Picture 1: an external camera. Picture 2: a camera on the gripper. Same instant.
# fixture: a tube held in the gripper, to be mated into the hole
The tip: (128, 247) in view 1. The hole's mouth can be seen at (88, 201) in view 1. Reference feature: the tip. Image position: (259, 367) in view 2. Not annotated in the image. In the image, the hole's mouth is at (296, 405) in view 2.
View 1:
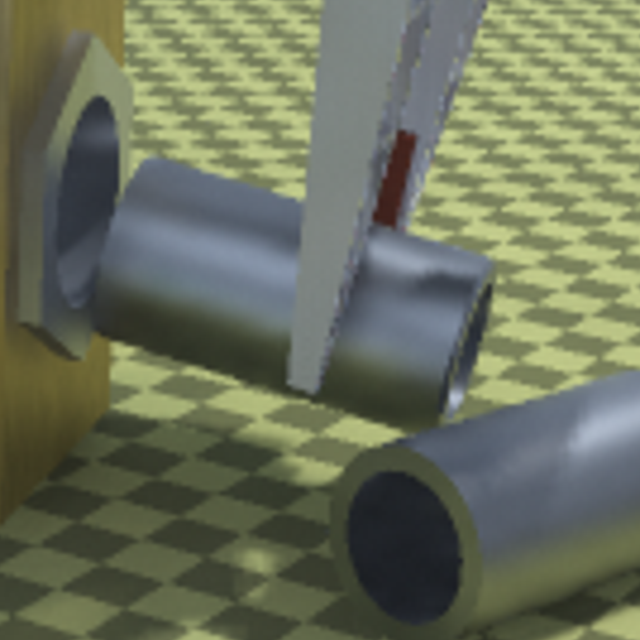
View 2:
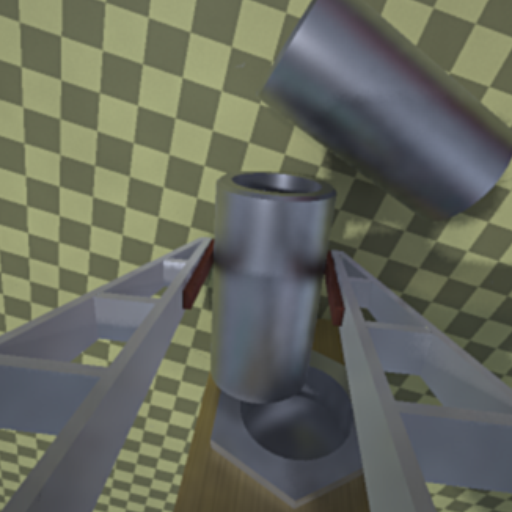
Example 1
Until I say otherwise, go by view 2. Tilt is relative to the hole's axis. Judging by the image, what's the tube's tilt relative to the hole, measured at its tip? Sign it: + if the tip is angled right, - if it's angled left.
-2°
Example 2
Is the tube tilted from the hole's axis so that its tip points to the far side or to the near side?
near side
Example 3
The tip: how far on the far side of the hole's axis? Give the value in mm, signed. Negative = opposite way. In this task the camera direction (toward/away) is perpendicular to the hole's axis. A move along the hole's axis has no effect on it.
12
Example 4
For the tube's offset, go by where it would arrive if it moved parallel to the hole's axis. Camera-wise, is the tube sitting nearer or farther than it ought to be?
farther
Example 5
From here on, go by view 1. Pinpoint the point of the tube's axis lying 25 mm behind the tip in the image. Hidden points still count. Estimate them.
(246, 283)
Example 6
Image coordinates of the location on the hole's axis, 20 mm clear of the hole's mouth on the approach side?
(188, 214)
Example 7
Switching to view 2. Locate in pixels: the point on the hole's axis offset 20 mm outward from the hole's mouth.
(301, 367)
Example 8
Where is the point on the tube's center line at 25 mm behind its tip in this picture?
(264, 311)
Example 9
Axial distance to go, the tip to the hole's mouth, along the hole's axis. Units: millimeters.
4 mm
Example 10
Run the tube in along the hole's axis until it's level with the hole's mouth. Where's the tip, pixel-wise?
(258, 374)
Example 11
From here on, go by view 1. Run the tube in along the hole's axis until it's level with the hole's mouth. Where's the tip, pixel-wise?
(108, 244)
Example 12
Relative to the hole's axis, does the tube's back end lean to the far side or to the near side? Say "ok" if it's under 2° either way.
ok
